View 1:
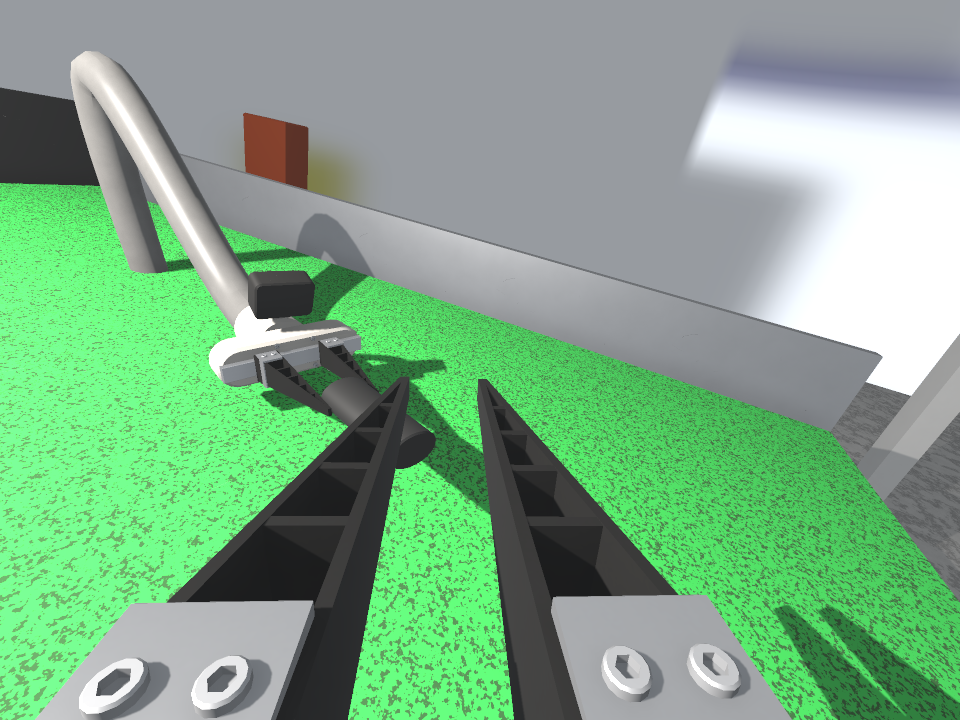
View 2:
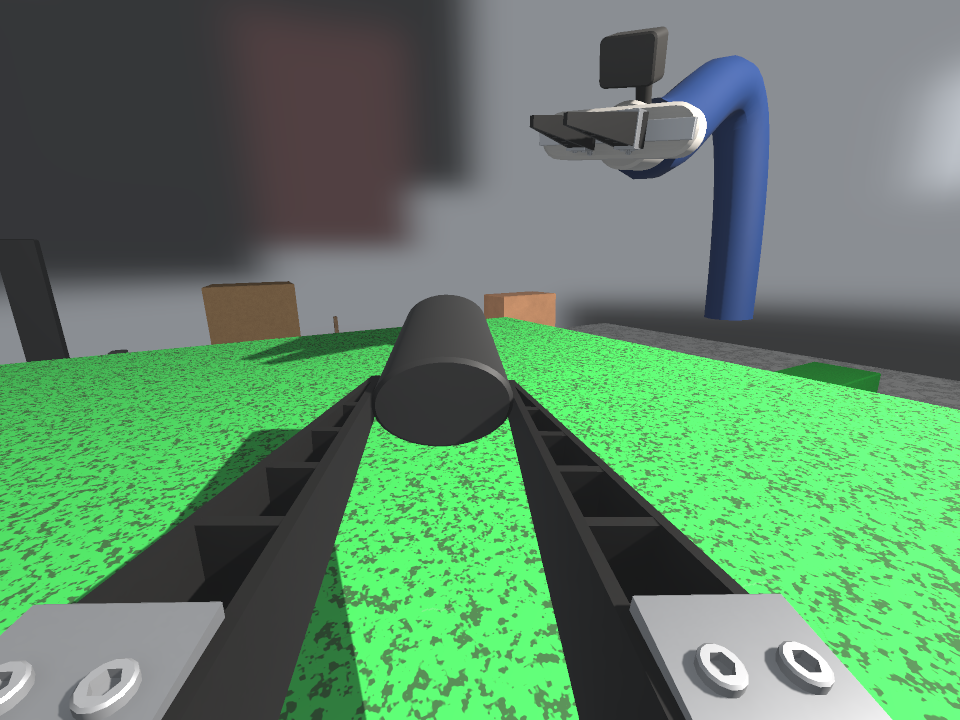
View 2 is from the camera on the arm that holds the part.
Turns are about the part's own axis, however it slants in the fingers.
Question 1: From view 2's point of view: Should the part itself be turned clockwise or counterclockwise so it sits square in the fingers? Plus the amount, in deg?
clockwise, 4 degrees
